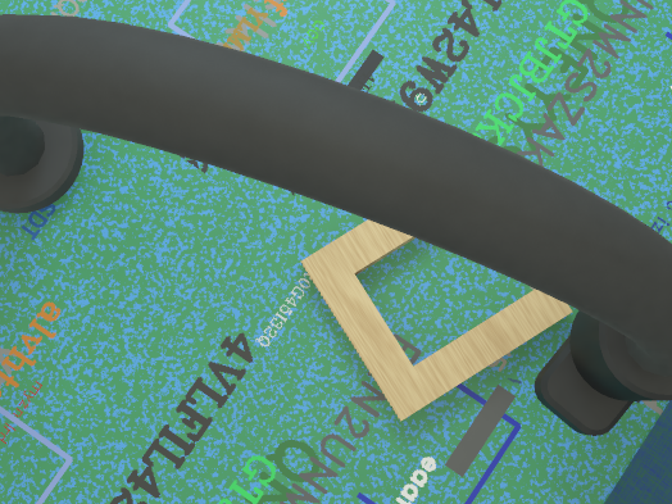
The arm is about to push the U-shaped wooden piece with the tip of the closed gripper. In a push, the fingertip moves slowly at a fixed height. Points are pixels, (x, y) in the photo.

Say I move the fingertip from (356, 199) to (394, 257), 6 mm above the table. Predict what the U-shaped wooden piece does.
It slides along with almost no turn.
